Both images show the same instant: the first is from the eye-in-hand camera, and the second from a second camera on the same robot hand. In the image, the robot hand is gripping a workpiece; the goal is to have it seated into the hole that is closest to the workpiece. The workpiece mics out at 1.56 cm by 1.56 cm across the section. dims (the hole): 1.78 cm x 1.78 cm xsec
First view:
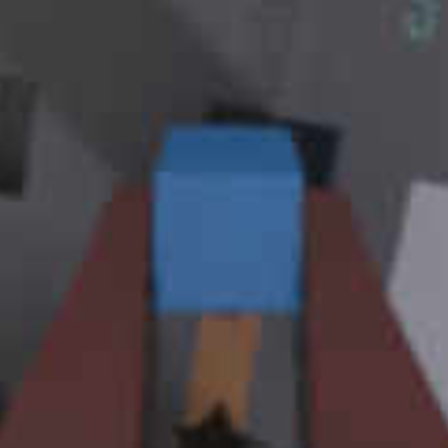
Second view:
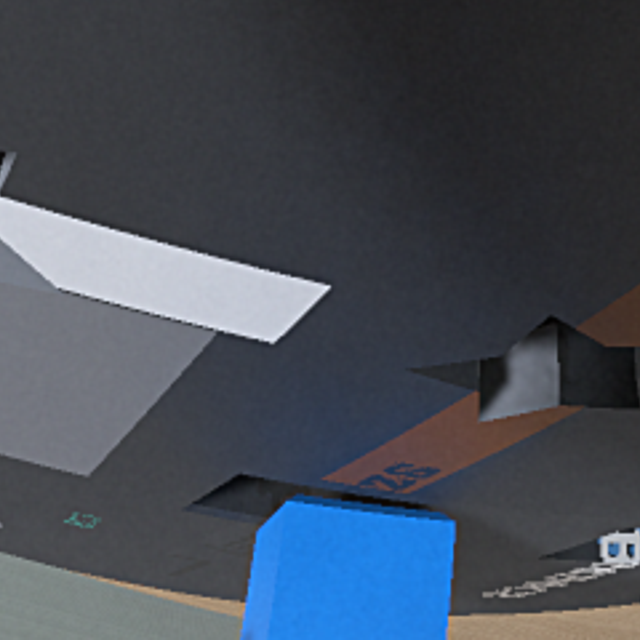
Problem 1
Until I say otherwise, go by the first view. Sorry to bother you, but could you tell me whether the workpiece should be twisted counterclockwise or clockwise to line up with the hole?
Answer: Clockwise
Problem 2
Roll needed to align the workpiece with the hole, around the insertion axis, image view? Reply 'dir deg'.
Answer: cw 9
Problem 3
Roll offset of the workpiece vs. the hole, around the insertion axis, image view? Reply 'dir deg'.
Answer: ccw 9
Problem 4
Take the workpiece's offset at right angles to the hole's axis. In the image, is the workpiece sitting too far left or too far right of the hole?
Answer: Left
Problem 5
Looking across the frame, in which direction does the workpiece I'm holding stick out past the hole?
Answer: To the left.
